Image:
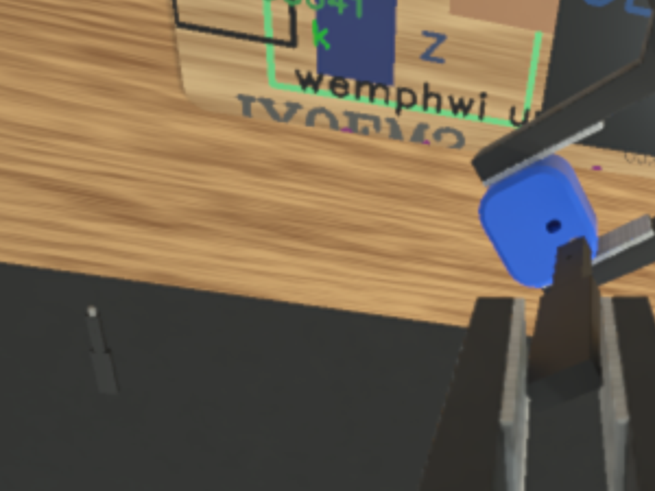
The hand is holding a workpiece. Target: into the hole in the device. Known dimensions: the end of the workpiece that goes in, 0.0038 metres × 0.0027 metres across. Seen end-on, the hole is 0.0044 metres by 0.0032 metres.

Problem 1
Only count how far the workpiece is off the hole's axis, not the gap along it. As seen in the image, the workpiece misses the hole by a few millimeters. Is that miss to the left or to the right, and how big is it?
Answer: To the right, 6.1 mm
